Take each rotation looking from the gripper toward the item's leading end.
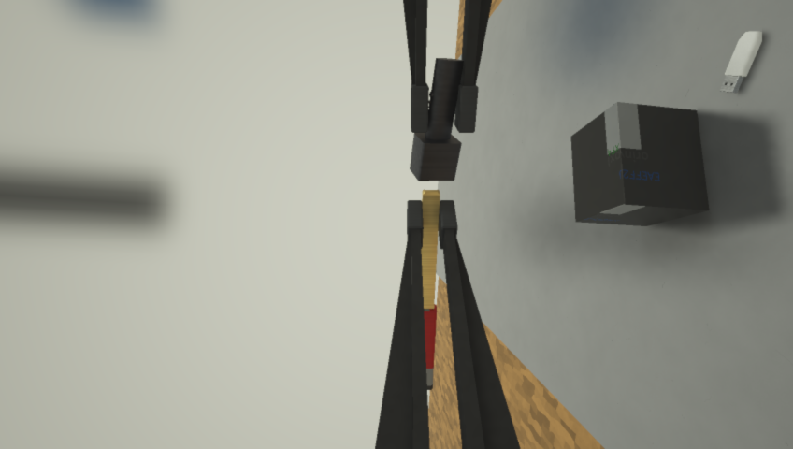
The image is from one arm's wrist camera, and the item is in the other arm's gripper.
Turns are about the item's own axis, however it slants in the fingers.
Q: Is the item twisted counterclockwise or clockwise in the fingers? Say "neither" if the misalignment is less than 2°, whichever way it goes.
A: counterclockwise
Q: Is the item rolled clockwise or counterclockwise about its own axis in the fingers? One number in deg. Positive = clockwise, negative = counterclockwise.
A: -16
